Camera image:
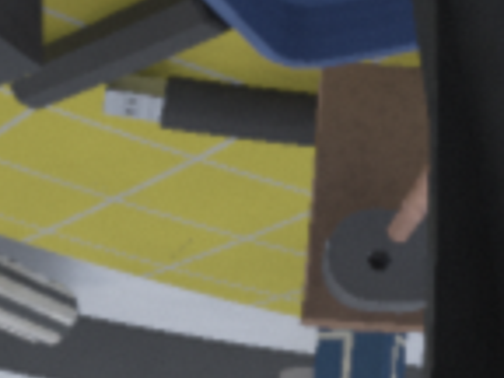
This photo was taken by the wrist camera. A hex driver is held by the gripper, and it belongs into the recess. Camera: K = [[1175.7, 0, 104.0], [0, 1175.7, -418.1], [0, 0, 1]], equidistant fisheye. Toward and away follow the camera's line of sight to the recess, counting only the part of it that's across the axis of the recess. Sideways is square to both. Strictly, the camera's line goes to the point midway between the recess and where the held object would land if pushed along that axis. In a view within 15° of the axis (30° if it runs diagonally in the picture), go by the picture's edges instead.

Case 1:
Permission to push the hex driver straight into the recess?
Yes. It's lined up and straight, so push it straight in.
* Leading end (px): (399, 231)
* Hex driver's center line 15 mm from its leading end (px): (419, 199)
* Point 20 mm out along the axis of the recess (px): (404, 223)
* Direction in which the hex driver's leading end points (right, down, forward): [0.00, 0.77, 0.64]
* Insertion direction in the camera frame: [0.00, 0.77, 0.64]
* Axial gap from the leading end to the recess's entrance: 16.0 mm
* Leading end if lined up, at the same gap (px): (398, 231)
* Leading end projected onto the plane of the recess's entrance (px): (379, 260)
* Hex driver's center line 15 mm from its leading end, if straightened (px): (419, 199)
